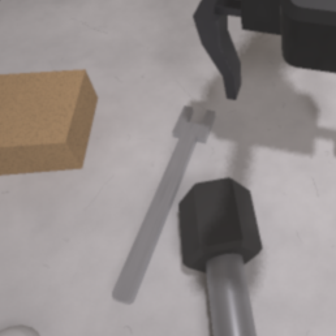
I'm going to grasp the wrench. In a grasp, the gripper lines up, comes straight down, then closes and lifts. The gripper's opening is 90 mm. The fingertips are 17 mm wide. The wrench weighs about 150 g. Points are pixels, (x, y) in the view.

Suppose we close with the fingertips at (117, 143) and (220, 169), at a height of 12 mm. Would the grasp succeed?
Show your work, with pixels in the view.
Way in: clear.
Between the pads: nothing. They close 4 mm short of it.
Answer: No
